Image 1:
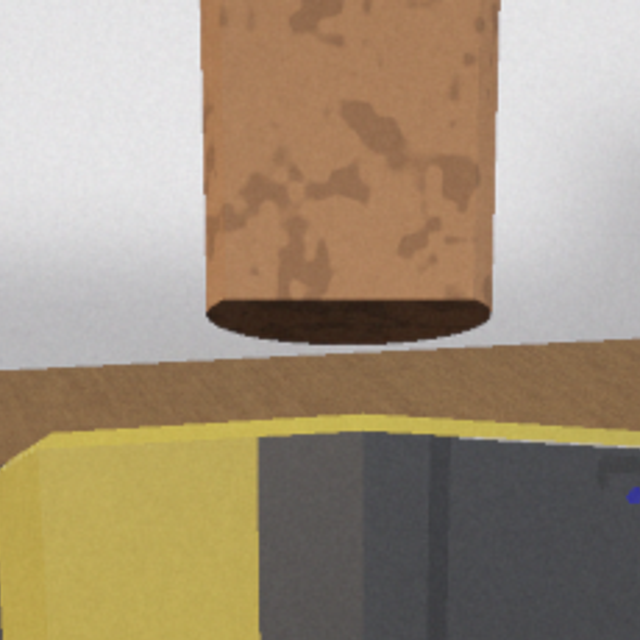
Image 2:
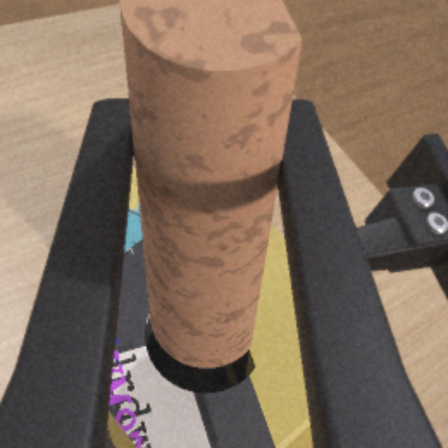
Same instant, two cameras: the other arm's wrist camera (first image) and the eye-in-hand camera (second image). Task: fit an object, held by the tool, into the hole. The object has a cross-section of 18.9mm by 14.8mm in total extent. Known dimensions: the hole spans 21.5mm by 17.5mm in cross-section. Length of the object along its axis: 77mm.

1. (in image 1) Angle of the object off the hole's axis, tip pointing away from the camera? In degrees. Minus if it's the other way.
0

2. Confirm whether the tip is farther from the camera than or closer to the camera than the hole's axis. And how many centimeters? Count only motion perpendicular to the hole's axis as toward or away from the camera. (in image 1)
0.0 cm
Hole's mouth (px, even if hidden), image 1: (351, 470)
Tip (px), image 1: (348, 317)
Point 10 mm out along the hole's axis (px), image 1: (352, 309)
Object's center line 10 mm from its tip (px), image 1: (349, 147)
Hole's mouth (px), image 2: (204, 334)
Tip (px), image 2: (205, 314)
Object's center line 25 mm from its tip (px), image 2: (208, 245)
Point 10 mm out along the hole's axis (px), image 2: (205, 312)
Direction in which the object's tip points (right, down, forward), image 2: [0.02, 0.55, 0.83]
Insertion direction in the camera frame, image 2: [0.02, 0.55, 0.83]
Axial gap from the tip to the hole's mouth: 1.0 cm
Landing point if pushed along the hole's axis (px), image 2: (204, 335)
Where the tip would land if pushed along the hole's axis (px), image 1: (348, 471)

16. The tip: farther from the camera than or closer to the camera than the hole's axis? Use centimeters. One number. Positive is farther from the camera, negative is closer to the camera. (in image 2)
0.0
